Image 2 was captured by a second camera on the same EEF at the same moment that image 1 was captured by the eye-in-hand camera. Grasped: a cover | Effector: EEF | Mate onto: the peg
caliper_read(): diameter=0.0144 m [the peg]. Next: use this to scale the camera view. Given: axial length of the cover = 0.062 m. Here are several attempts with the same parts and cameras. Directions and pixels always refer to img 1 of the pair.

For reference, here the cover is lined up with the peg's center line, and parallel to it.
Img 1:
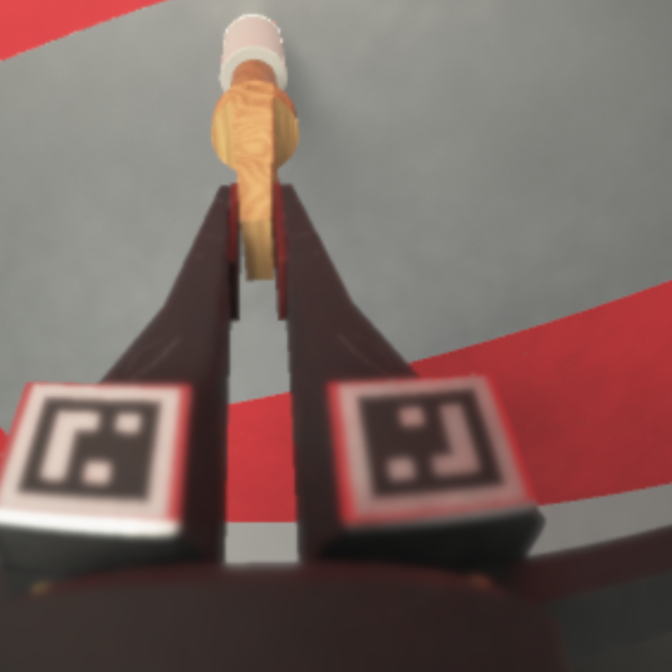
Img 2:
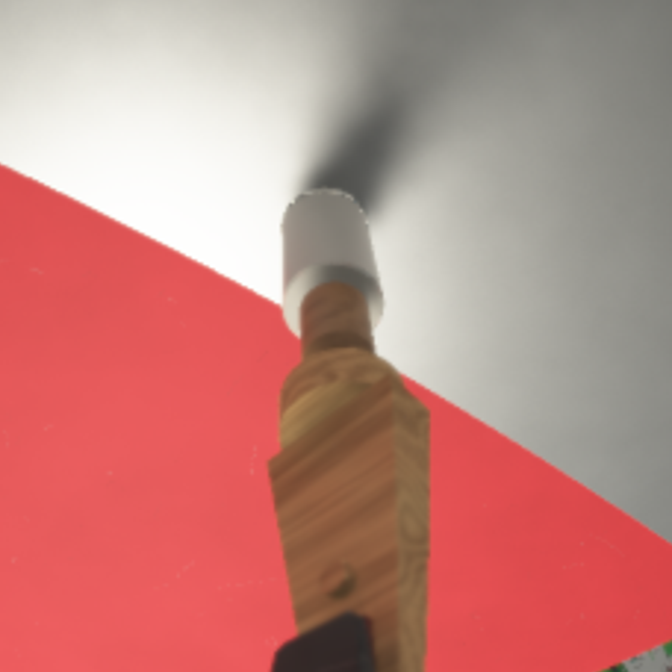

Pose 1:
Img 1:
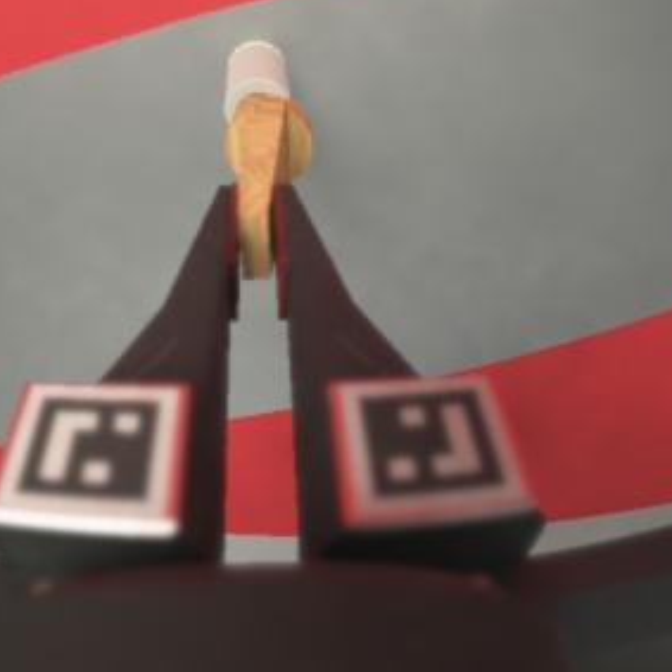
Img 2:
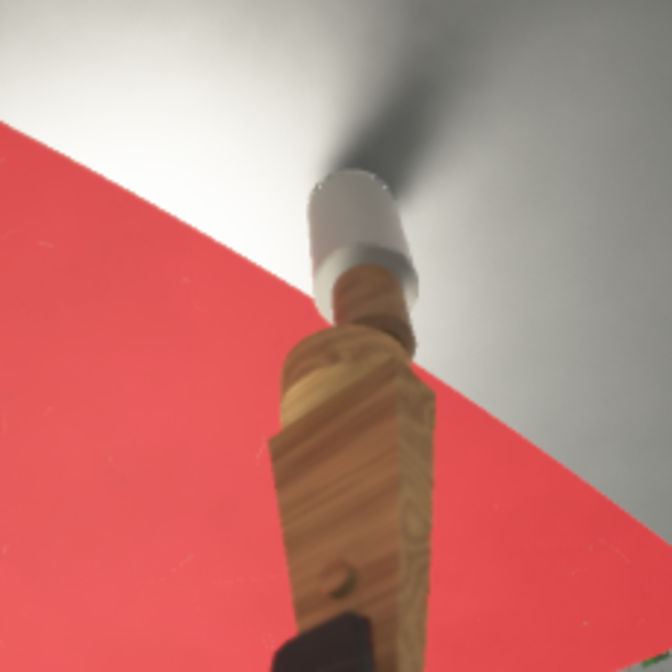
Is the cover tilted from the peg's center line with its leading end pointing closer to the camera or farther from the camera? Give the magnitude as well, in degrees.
5° farther

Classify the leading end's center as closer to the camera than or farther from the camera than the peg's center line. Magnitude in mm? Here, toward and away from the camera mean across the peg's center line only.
5.0 mm closer

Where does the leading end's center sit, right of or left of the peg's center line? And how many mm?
3.1 mm right

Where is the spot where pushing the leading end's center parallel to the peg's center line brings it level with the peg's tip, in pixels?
x=269, y=125

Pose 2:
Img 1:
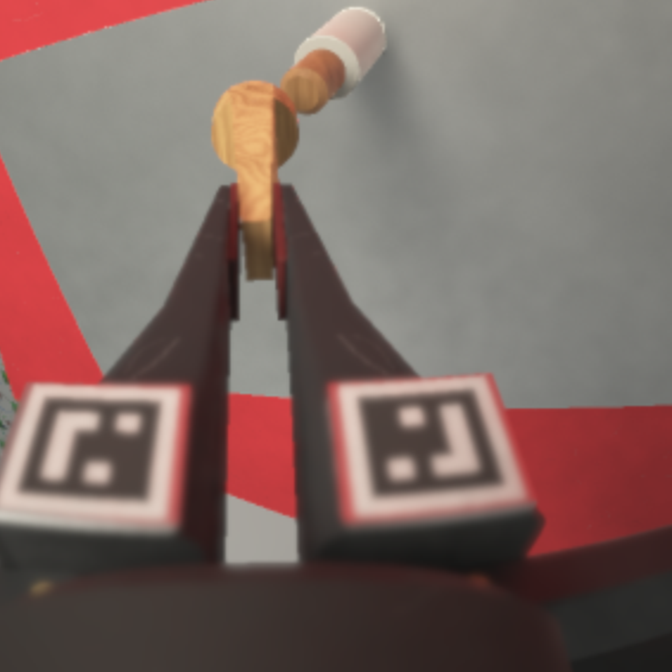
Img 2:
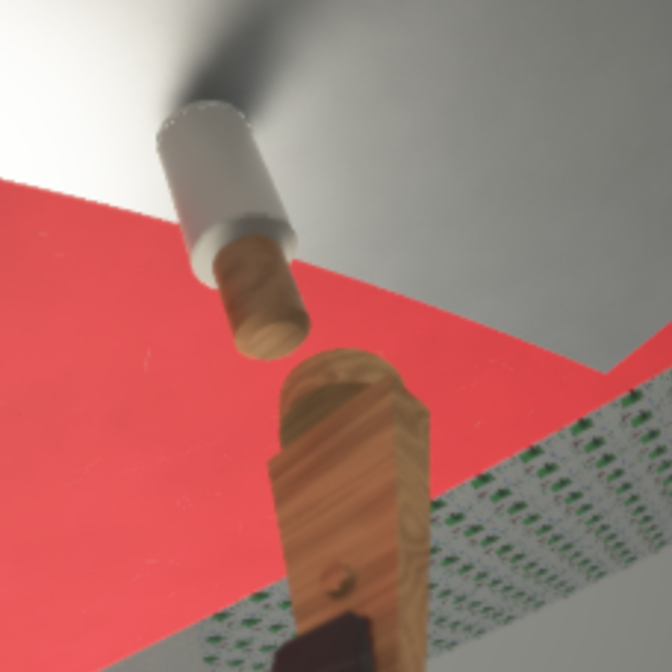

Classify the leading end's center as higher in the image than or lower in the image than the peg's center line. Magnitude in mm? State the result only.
4.6 mm lower

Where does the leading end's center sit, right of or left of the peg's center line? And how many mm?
8.7 mm left

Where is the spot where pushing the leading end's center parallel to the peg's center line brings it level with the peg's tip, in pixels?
x=271, y=103

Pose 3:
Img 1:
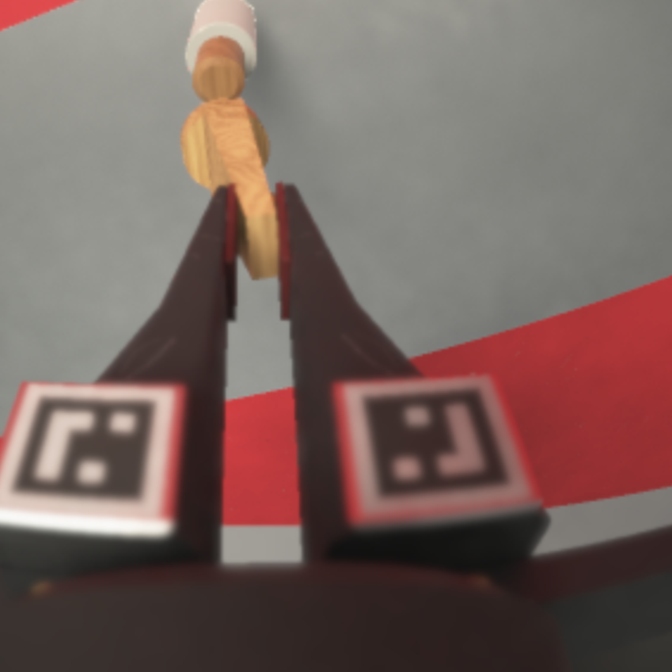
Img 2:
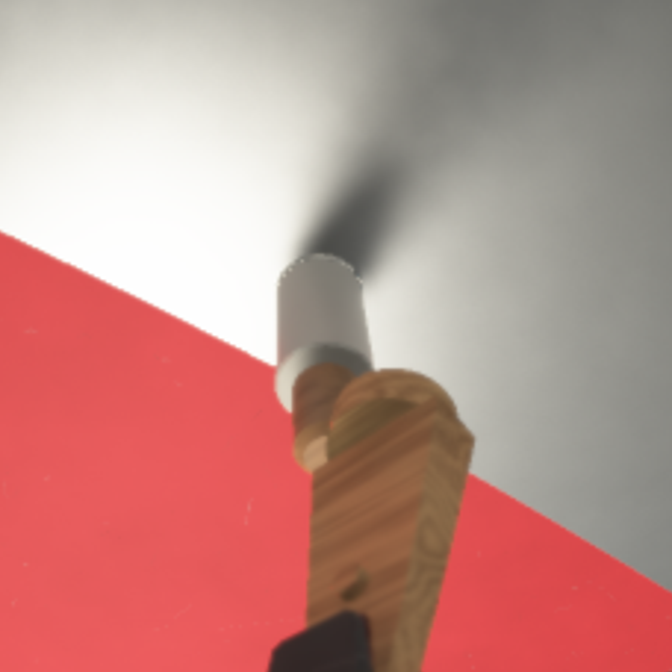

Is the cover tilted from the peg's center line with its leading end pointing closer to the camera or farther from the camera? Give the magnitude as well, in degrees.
7° farther

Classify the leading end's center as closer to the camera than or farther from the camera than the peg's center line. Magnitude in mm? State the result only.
15.0 mm farther

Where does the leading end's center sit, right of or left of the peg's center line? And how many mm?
2.5 mm right

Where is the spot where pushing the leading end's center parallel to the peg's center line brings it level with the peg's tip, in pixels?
x=222, y=135

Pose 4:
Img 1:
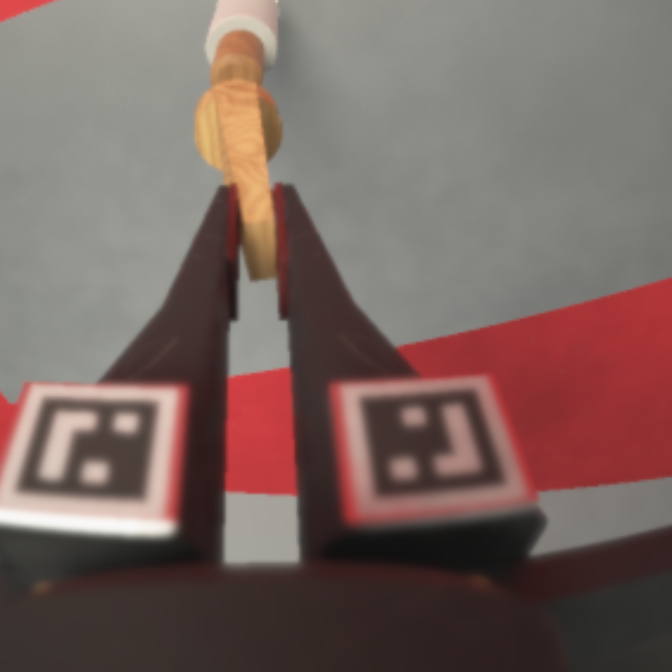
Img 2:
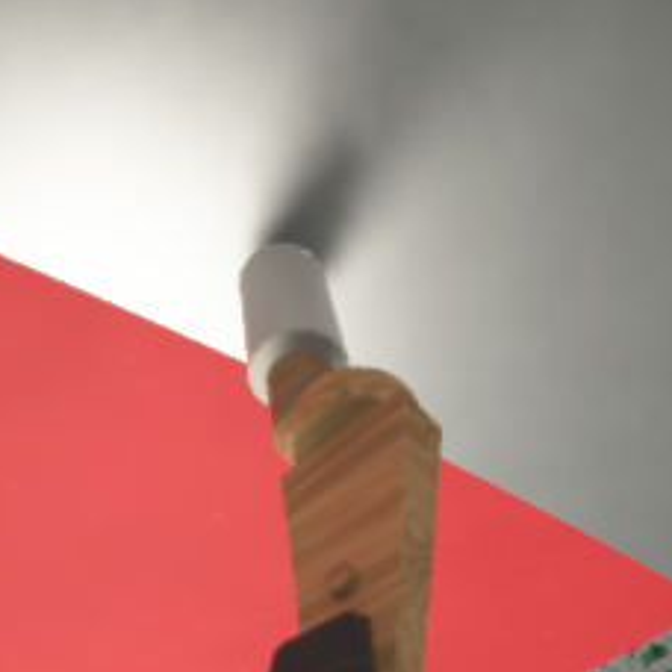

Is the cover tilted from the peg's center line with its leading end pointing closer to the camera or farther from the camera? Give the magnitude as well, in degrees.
5° farther

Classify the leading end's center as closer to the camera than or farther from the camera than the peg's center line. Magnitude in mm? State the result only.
10.1 mm farther

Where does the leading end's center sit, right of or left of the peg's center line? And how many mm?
1.7 mm right

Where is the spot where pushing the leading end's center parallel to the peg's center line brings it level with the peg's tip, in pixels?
x=236, y=115
